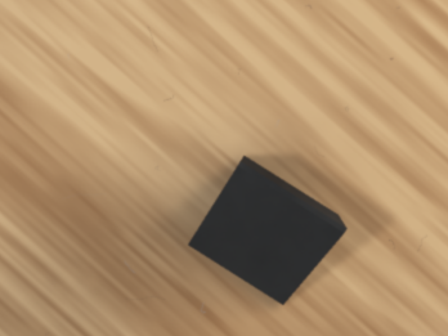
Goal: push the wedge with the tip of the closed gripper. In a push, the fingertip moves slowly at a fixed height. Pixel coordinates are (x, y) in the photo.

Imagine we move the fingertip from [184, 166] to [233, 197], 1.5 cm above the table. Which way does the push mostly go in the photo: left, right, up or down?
right

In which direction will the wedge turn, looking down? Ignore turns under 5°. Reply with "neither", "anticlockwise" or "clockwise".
neither
